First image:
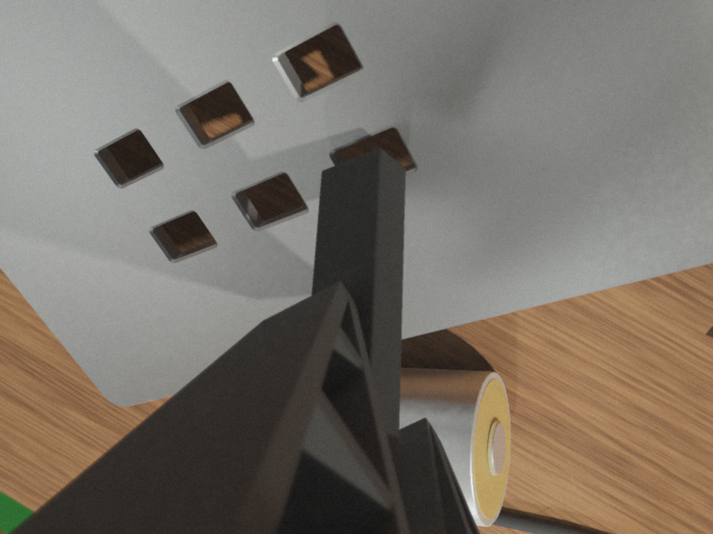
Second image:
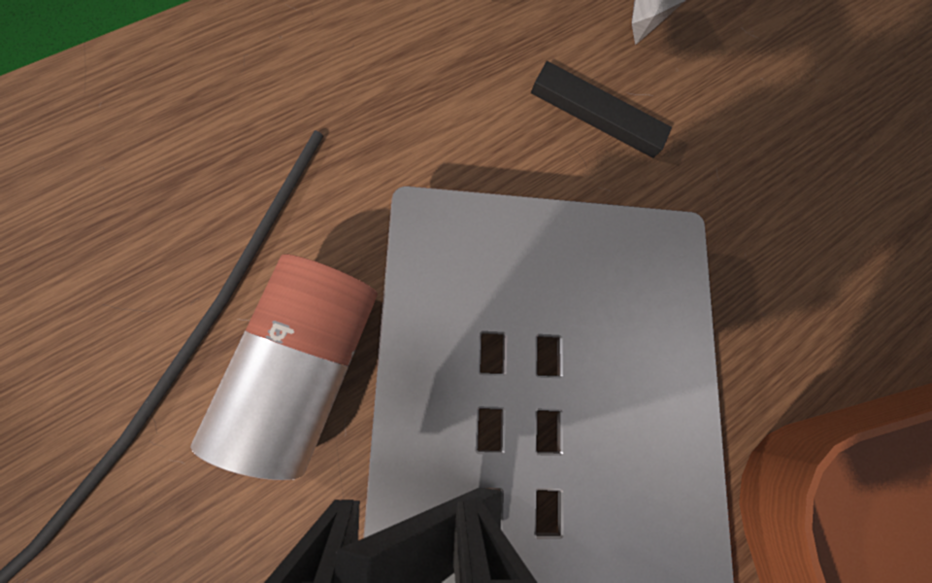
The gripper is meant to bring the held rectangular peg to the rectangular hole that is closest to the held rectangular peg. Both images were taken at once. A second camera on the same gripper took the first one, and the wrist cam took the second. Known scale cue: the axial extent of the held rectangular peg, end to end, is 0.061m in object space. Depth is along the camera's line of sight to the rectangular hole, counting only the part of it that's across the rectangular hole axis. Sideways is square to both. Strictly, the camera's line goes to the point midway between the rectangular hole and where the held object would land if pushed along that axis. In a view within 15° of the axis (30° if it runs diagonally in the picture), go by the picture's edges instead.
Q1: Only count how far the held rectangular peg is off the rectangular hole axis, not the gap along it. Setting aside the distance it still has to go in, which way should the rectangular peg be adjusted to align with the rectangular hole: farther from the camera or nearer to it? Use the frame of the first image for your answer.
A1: Nearer

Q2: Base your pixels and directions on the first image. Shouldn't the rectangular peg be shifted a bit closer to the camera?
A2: Yes

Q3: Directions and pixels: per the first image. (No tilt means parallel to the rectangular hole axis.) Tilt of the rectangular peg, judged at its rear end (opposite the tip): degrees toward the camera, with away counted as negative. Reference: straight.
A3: -17°

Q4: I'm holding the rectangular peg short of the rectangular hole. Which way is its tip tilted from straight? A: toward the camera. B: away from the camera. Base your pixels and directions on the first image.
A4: A

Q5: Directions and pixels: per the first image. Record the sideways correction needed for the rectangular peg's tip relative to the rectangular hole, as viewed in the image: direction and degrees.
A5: Right, 28°
